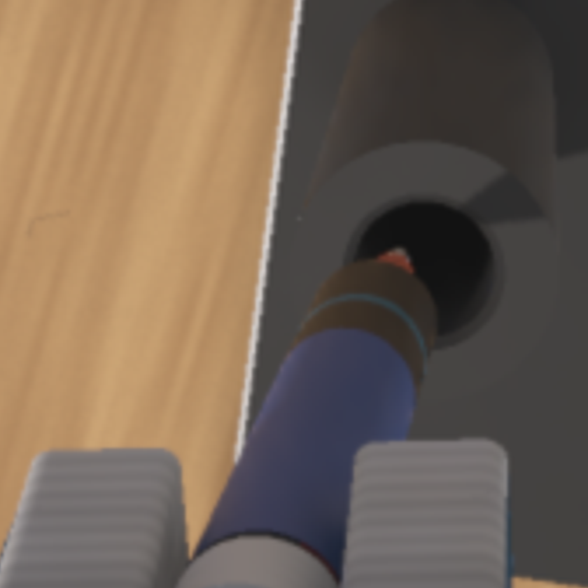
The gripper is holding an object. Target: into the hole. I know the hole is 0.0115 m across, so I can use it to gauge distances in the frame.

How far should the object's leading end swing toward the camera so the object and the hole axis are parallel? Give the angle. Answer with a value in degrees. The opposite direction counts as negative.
2
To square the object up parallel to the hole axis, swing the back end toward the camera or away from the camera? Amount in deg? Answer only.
away, 2 degrees
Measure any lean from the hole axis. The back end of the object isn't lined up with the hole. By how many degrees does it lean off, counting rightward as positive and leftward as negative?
-3°
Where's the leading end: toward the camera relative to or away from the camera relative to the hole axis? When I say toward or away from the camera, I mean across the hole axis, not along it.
toward
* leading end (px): [399, 254]
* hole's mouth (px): [423, 272]
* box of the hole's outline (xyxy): [352, 203, 495, 340]
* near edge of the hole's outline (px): [434, 204]
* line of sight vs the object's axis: 15 degrees
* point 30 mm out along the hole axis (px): [407, 391]
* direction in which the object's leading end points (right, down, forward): [0.09, -0.17, 0.98]
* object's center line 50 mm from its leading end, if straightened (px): [360, 476]
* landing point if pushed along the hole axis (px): [402, 236]
